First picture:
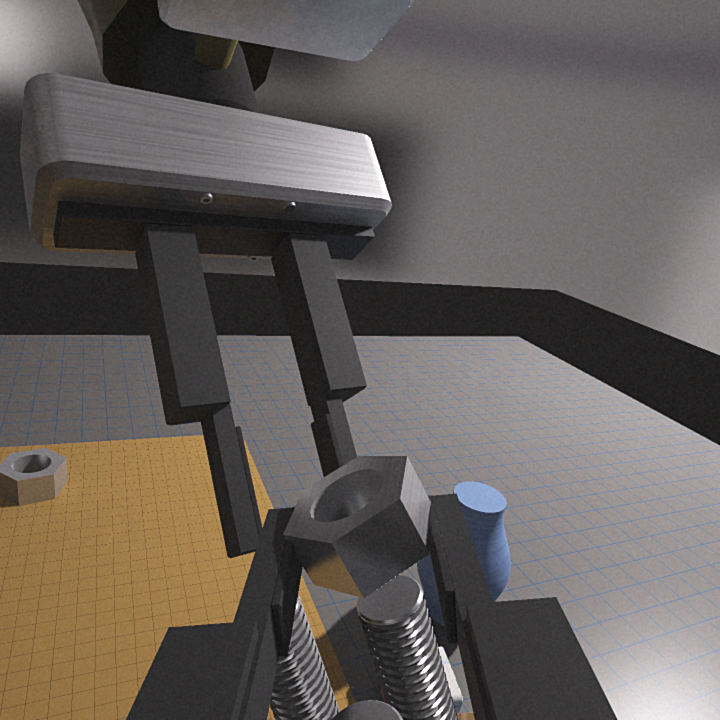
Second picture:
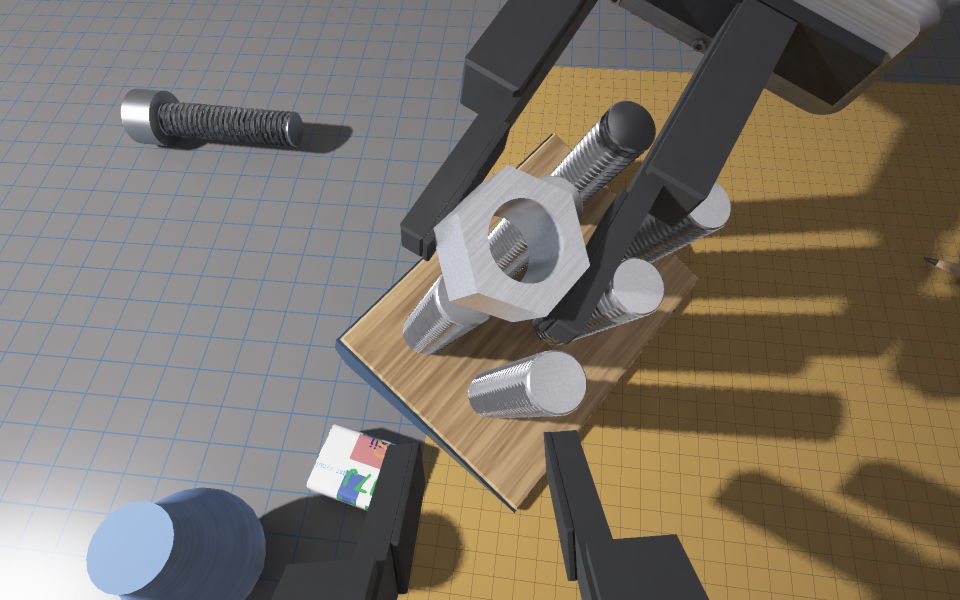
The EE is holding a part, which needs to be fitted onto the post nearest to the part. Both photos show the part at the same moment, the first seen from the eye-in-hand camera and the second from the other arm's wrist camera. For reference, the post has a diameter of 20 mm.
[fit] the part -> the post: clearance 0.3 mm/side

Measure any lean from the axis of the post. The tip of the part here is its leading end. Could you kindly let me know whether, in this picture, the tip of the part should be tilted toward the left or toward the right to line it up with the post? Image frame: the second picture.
The tip should be tilted toward the right.

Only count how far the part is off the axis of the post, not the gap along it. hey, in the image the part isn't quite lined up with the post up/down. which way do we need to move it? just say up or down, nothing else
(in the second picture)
down

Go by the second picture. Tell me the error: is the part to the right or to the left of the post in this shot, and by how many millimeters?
To the right, 2.0 millimeters

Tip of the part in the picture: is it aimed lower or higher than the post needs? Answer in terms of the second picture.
higher

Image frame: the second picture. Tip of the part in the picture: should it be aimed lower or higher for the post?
lower

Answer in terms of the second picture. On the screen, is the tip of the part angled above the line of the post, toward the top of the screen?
Yes
